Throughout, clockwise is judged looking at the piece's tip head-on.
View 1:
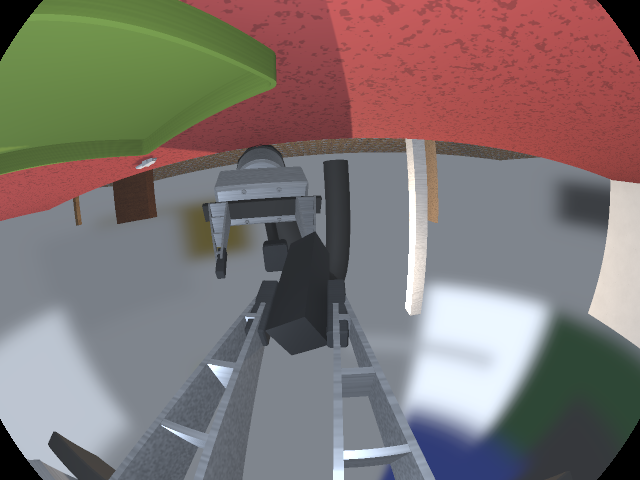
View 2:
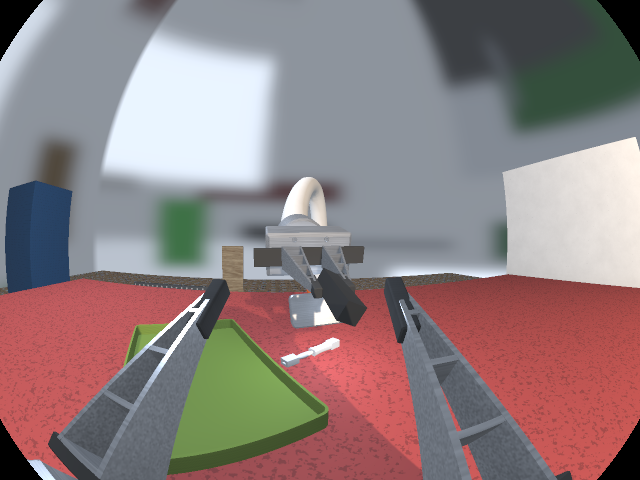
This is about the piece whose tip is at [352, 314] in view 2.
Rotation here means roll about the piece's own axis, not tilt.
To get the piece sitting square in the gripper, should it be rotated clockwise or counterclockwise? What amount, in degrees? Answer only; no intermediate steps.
Counterclockwise, 27.3°
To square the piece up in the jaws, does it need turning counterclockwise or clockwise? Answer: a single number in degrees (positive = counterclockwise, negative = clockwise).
27.3
